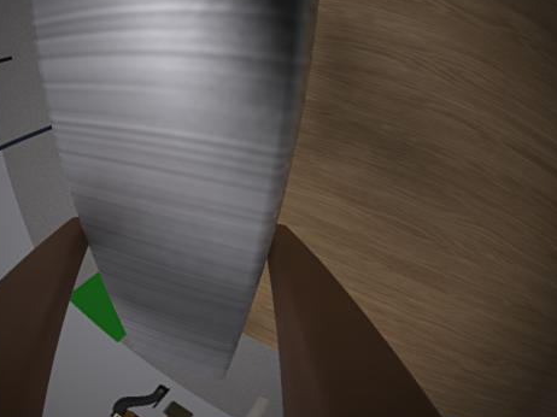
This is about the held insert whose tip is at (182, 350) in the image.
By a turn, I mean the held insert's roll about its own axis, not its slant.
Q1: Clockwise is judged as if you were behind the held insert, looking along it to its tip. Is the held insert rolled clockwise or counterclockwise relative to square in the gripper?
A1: clockwise
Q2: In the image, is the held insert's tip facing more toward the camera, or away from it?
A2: away
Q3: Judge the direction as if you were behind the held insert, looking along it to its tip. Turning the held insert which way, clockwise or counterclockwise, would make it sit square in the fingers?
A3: counterclockwise
